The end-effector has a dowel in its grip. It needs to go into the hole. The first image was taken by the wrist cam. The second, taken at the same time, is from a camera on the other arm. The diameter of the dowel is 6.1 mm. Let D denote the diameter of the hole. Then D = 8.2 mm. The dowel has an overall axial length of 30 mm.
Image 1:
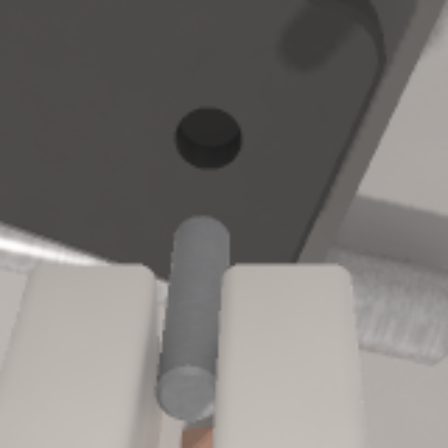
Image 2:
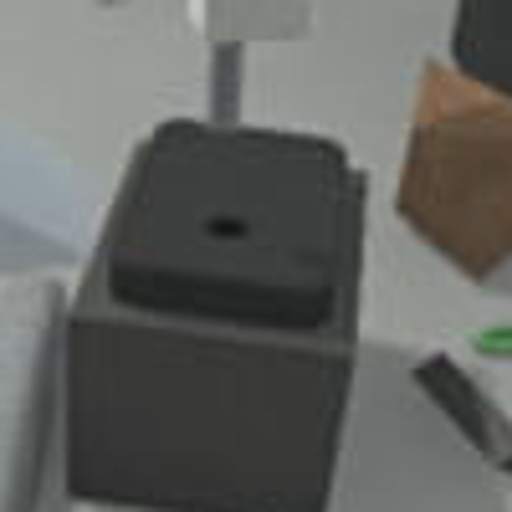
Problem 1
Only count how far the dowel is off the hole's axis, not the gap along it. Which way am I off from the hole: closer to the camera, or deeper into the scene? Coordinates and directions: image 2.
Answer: Closer to the camera.
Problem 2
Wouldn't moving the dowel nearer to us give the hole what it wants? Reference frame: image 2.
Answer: No
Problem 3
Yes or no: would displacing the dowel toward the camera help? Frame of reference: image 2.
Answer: No
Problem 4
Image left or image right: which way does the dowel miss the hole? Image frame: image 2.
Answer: Image left
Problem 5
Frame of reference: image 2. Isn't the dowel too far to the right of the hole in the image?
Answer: No
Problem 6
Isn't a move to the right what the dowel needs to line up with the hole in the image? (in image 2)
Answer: Yes
